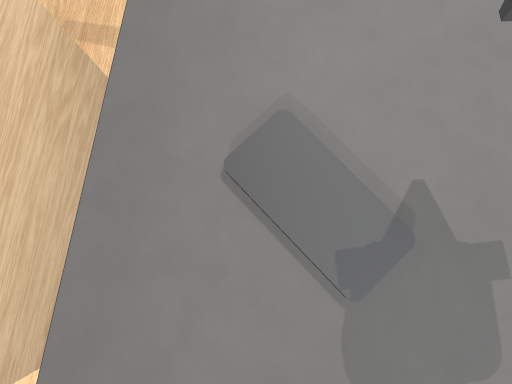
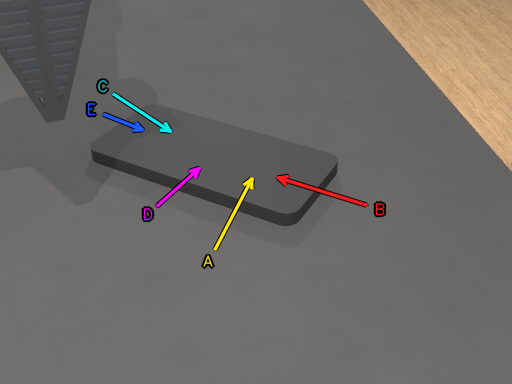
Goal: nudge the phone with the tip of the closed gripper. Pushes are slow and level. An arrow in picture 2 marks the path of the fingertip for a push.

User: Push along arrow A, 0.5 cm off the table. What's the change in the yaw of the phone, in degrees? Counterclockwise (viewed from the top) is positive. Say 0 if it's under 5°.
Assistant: 18
